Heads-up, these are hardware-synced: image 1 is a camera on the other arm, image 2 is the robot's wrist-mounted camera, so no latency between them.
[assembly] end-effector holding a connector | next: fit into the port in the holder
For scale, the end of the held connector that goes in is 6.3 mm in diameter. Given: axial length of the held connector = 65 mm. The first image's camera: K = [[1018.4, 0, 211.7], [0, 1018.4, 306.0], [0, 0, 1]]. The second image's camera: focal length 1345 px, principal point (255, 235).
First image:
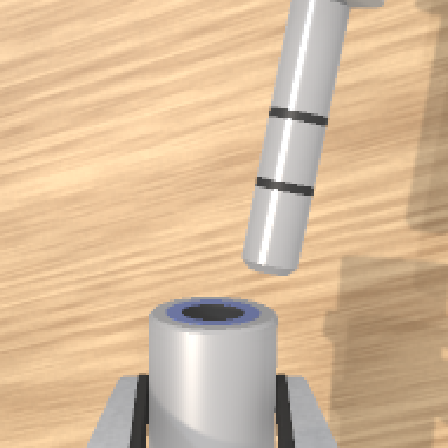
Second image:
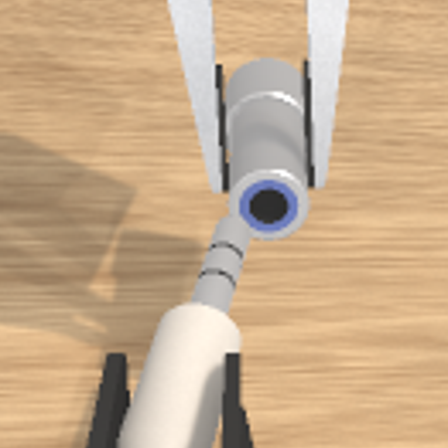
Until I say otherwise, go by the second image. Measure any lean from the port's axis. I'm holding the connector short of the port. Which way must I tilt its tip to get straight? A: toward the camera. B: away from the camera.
B
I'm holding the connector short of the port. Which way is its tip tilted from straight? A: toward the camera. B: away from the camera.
A
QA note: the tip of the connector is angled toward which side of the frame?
Right
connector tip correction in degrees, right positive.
-10
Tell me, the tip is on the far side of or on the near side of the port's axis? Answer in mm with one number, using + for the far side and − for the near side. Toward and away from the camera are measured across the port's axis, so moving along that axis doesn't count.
2
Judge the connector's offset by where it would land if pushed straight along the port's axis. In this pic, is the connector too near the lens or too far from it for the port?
Too far
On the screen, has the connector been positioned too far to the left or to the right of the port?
It has been positioned too far to the left.
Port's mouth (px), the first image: (213, 312)
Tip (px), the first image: (268, 271)
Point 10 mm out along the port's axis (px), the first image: (214, 222)
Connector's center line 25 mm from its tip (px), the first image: (313, 42)
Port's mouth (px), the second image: (268, 206)
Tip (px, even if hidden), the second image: (234, 227)
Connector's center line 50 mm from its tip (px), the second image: (171, 424)
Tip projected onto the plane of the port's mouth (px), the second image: (234, 216)
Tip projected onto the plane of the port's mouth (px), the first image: (267, 308)
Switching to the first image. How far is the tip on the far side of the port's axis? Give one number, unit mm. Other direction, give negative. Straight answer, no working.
2
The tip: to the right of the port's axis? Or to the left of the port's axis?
Right
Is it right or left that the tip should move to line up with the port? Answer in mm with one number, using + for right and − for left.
-6
